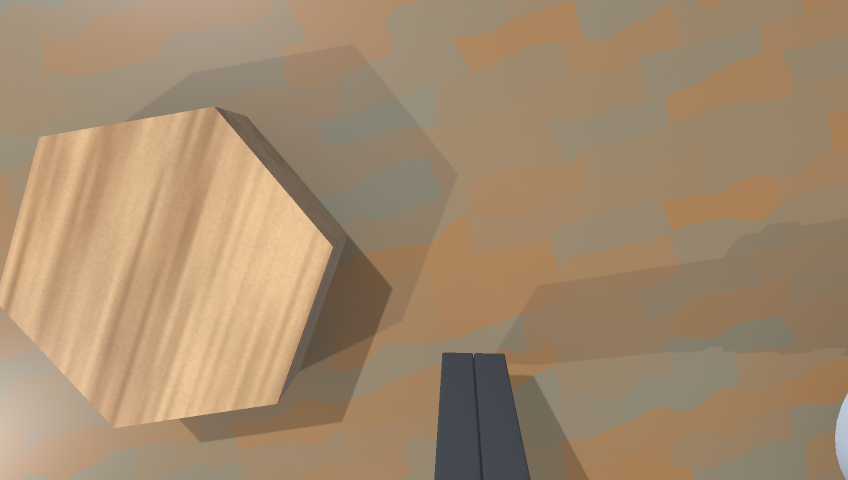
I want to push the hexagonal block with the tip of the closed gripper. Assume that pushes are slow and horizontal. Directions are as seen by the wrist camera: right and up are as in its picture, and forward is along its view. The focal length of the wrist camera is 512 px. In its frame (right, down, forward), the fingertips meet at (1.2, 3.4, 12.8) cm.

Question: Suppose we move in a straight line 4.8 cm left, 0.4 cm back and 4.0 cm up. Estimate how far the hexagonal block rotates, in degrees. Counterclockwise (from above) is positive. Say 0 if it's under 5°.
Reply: 21
